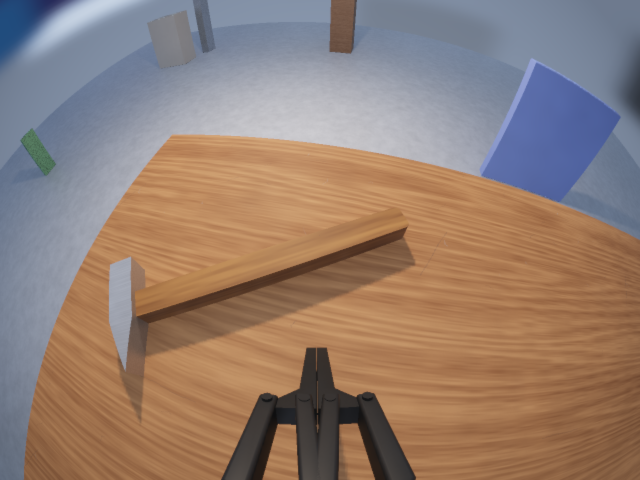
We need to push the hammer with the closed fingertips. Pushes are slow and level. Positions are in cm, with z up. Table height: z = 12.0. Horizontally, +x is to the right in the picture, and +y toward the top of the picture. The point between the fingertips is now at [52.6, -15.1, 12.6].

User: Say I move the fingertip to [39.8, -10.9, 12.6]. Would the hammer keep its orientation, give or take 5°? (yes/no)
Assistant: no

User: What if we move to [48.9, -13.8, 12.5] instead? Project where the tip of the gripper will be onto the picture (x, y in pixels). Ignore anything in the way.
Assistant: [256, 332]

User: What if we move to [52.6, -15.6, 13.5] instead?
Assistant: [316, 361]
